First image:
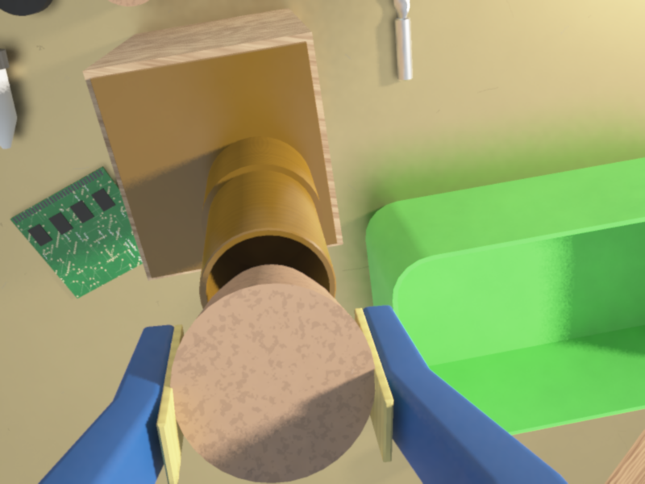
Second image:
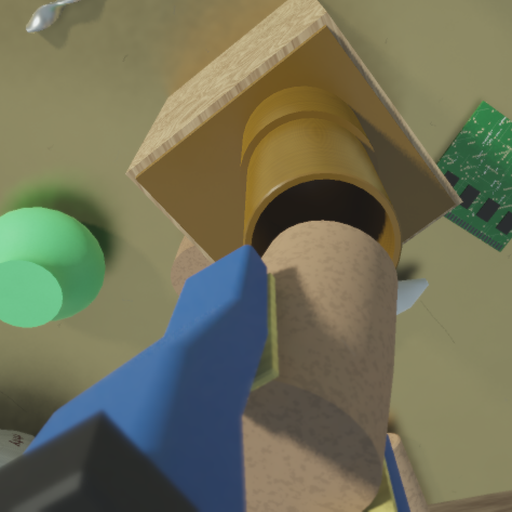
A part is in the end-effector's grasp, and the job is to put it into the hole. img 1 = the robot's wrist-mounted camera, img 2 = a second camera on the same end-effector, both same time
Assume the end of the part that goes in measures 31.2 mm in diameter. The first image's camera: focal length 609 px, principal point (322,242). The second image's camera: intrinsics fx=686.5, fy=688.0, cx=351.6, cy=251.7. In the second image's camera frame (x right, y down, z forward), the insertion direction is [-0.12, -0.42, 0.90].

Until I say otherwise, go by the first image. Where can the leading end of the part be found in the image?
(271,322)

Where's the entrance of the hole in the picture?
(268,291)

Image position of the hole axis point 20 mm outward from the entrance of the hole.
(272,334)

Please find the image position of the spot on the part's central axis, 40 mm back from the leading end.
(274,376)

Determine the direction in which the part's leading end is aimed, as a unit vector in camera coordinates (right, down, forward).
[-0.10, -0.09, 0.99]

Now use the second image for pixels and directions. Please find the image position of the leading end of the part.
(329,278)

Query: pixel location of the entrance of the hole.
(323,247)

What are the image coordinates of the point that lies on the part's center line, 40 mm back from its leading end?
(278,435)

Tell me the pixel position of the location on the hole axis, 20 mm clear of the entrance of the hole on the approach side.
(332,290)

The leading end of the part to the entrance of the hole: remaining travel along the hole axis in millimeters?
14.9 mm

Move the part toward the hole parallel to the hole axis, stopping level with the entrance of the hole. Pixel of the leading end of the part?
(323,247)

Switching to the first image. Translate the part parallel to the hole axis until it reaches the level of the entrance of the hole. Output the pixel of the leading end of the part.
(268,291)

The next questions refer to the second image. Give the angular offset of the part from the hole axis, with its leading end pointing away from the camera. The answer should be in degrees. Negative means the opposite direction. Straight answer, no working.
-7

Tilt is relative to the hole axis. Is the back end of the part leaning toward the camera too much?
No
